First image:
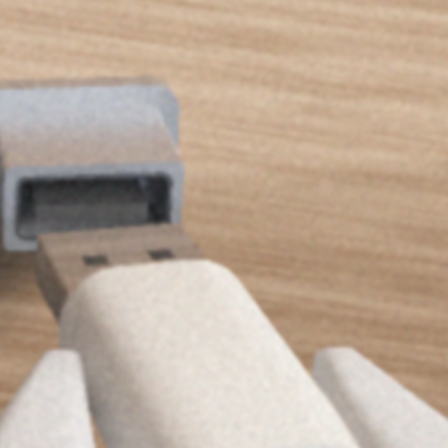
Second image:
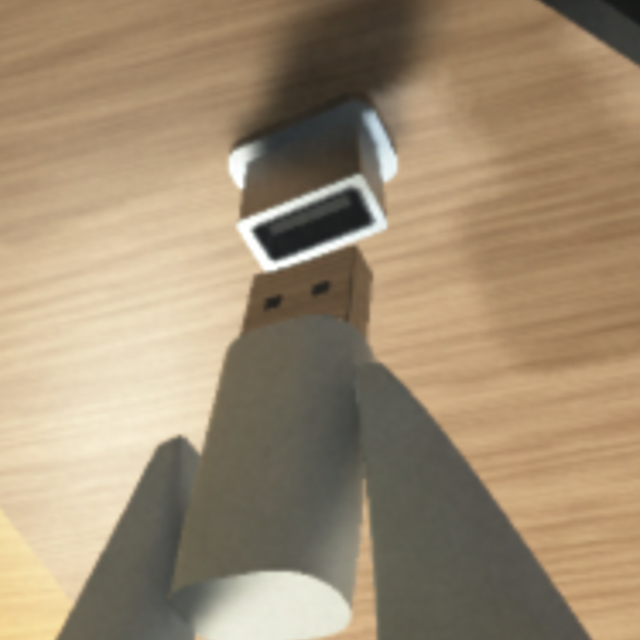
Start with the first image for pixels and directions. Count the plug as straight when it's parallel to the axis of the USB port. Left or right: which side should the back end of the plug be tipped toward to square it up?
Left

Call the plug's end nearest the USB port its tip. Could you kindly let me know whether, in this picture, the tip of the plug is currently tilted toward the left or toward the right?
The tip is tilted toward the left.
